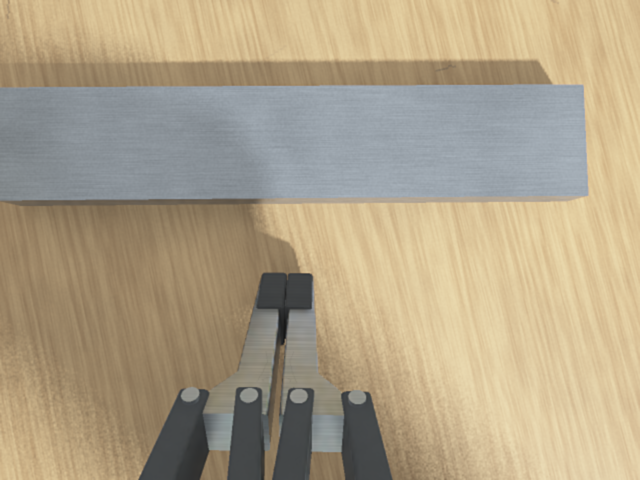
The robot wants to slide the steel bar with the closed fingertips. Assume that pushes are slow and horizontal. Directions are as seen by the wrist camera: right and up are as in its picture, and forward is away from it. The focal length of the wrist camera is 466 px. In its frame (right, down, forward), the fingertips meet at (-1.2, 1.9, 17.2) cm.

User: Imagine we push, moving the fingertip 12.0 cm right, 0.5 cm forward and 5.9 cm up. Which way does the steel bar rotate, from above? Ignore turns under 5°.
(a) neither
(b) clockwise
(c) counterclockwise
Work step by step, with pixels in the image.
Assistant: The push goes from (287, 292) to (603, 136).
In the image, it goes mostly right.
The center of mass is at (294, 146).
The push's line passes below the center of mass.
Pushing right, below the center of mass, turns it counterclockwise.
Answer: c

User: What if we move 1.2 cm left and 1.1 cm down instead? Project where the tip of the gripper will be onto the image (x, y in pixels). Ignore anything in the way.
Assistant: (254, 323)

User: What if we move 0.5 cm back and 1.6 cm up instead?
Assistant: (286, 249)

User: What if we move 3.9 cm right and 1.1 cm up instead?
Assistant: (392, 263)
